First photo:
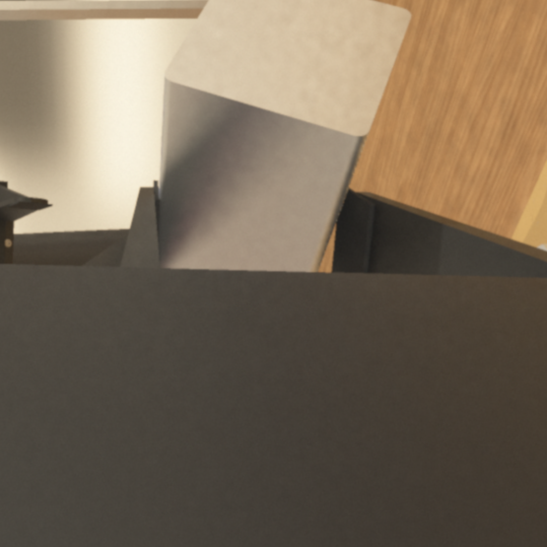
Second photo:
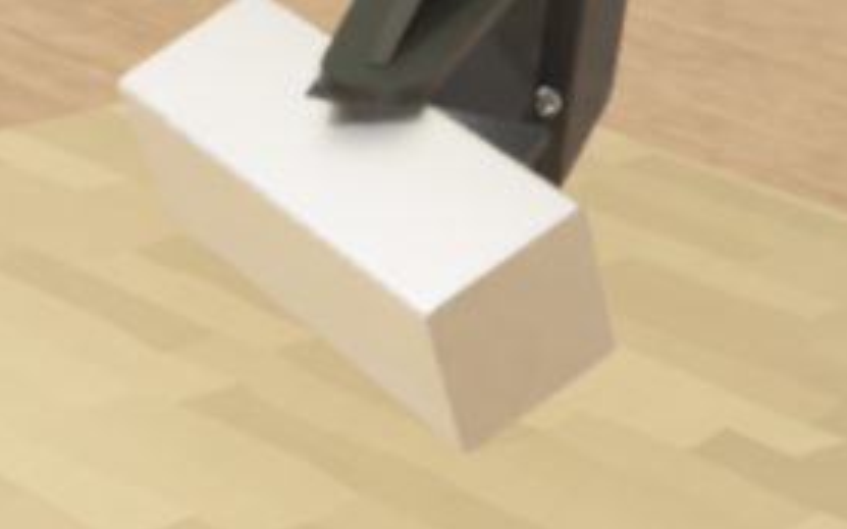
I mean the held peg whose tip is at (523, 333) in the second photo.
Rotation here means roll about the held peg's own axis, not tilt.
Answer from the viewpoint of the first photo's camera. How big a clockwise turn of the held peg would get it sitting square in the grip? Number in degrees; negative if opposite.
-22
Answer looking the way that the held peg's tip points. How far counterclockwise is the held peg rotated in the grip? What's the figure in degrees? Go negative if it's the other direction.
-22
